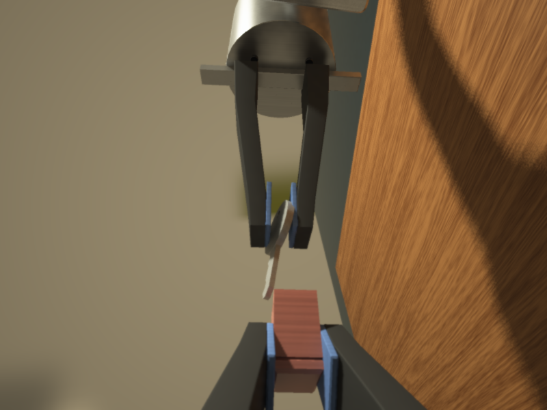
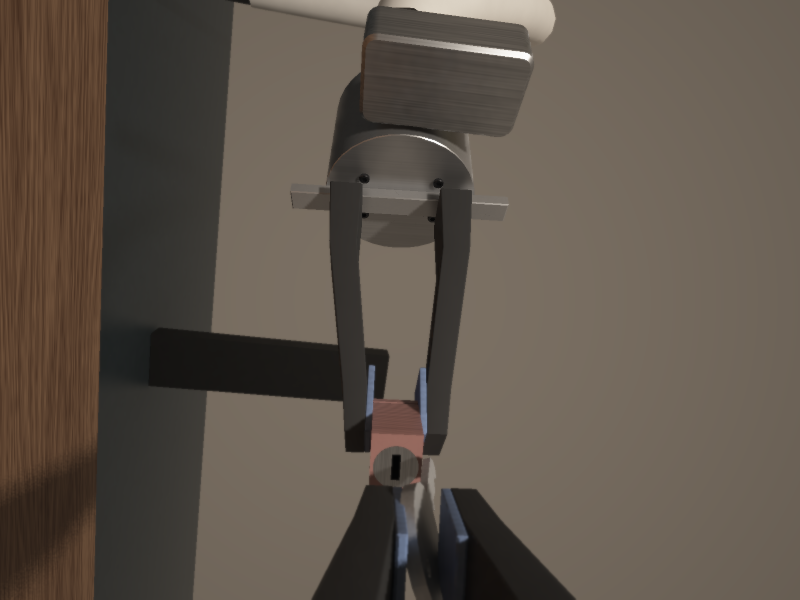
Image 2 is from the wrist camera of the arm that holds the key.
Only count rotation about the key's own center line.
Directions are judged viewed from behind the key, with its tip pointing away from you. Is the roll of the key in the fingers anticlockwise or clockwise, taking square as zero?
anticlockwise

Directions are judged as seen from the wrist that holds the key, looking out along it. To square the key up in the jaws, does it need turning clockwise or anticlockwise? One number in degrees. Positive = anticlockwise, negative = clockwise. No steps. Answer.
-19

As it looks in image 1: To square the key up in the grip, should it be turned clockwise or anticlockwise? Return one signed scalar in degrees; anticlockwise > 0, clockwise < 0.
19

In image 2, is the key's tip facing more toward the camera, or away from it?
away

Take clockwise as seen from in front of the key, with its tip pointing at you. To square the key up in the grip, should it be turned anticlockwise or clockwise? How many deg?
19° anticlockwise

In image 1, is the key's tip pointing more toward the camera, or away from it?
toward
